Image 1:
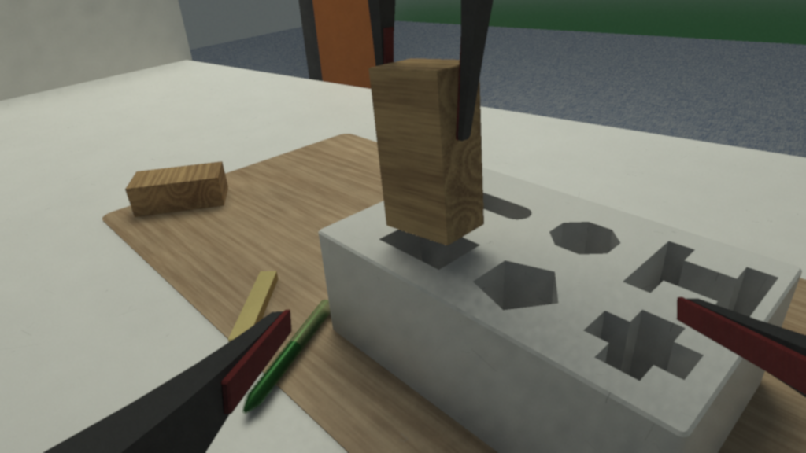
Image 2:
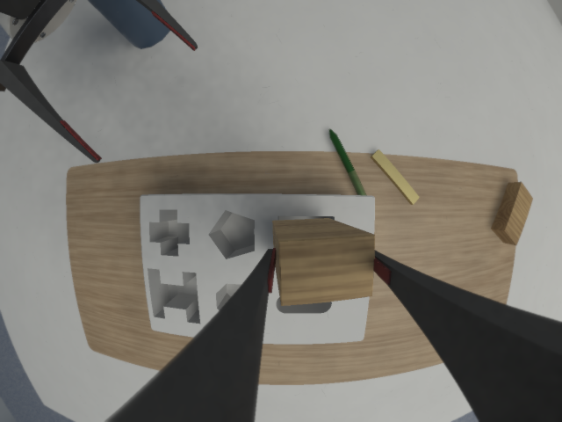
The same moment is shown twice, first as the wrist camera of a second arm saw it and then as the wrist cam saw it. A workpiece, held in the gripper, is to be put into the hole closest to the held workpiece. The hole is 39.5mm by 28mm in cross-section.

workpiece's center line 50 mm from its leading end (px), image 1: (426,117)
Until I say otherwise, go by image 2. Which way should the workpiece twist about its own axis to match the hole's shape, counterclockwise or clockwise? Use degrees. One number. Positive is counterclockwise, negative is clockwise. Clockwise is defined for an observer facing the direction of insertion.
-3
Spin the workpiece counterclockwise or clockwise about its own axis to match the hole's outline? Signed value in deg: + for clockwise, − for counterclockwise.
+3
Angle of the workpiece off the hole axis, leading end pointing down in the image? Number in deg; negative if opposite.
-2
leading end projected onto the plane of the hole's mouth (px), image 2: (300,236)
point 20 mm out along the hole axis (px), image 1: (427,204)
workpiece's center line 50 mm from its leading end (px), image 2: (317,257)
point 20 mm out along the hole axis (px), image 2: (308,240)
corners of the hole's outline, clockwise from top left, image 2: (277,215), (334,216), (333,255), (277,255)
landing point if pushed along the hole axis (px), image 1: (434,244)
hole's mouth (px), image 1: (428,242)
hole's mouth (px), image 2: (306,236)
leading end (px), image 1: (434,225)
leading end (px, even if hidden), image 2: (301,238)
